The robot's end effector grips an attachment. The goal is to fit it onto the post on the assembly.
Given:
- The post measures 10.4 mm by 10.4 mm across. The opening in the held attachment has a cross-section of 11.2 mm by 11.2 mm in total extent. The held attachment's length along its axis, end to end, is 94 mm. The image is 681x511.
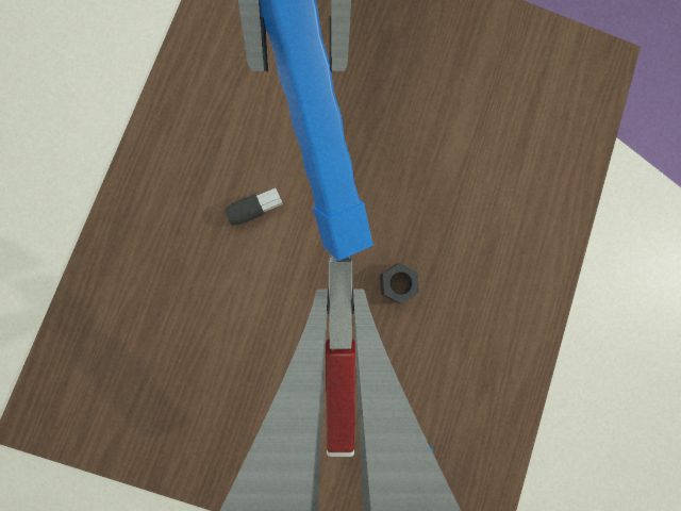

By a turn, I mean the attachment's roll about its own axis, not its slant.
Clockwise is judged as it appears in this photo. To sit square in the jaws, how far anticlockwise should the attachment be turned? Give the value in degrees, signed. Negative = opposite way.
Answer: -25
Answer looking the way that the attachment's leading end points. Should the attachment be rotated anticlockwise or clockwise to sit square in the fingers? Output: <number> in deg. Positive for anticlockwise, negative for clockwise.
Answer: -25
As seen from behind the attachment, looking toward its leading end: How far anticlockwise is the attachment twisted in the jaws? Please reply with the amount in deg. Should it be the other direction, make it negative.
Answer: 25
